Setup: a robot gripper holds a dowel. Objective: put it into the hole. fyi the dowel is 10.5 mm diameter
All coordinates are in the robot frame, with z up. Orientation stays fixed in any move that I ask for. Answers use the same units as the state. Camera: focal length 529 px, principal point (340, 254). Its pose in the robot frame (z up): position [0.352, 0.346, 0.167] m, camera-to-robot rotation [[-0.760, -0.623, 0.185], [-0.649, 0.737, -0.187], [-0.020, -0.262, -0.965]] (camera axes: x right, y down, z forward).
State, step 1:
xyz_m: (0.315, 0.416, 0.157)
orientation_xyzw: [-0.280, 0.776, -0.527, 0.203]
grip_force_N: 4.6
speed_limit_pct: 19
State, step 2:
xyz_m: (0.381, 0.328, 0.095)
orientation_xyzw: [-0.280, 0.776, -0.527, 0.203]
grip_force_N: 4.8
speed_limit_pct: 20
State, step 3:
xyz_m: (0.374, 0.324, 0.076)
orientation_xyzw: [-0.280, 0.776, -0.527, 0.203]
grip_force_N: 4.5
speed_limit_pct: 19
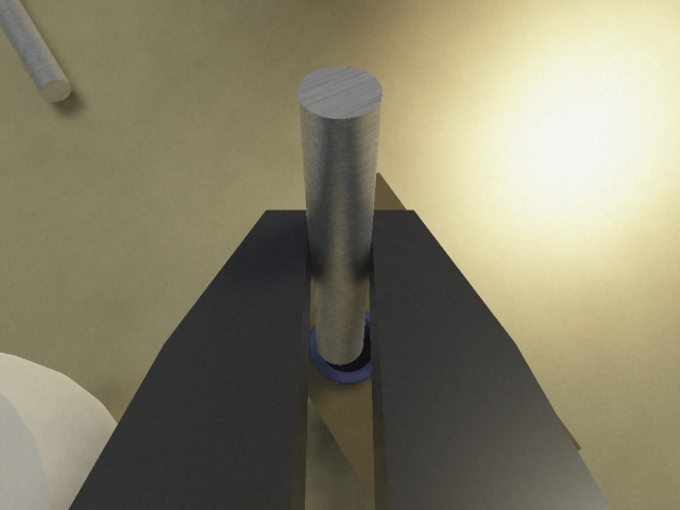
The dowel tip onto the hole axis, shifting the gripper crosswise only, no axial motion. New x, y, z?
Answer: (0.373, 0.322, 0.076)
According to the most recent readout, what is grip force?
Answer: 4.5 N
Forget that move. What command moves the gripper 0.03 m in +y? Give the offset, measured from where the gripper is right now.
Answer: (0.000, 0.030, 0.000)
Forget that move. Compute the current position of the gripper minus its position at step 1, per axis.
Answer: (0.059, -0.092, -0.081)
